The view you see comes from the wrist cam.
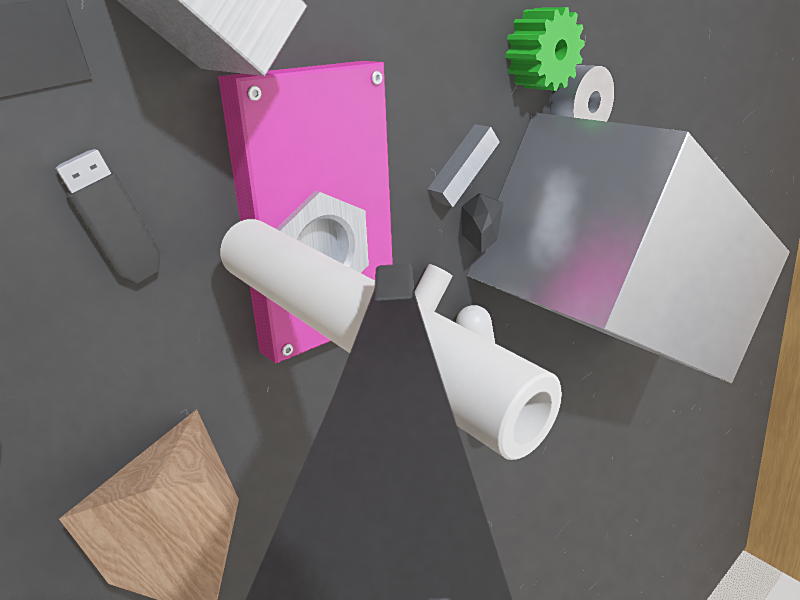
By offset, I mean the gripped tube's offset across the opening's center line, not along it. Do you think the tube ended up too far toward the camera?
Yes
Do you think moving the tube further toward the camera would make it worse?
Yes
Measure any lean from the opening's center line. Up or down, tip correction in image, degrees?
Down 2°
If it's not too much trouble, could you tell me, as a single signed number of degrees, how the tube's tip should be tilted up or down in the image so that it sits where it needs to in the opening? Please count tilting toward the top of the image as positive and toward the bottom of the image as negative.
-2°
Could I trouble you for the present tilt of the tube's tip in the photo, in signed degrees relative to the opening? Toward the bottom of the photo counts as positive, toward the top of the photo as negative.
-2°
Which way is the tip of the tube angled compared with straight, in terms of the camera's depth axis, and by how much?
Toward the camera, 2°
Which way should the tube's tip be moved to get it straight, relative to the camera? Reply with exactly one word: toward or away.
away
